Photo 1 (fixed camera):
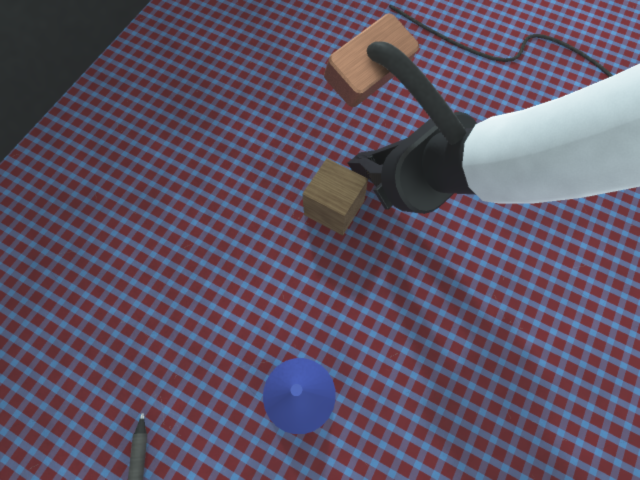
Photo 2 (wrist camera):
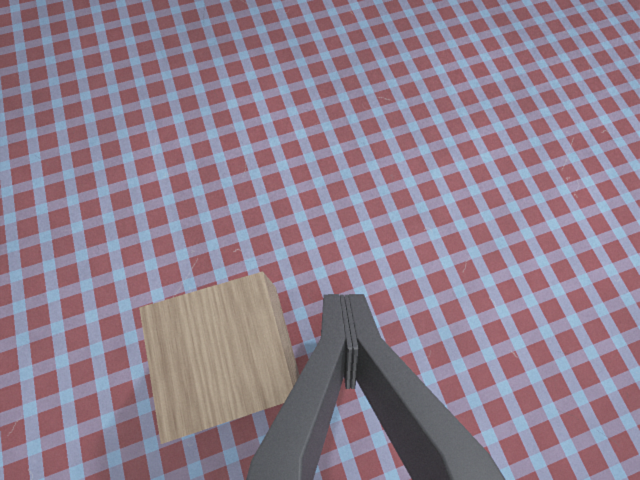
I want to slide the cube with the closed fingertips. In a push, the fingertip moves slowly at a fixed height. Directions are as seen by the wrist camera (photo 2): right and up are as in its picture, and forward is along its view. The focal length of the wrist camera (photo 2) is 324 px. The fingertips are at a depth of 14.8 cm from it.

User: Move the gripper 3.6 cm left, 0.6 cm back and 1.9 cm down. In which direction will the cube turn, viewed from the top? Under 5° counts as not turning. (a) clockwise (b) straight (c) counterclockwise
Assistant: a
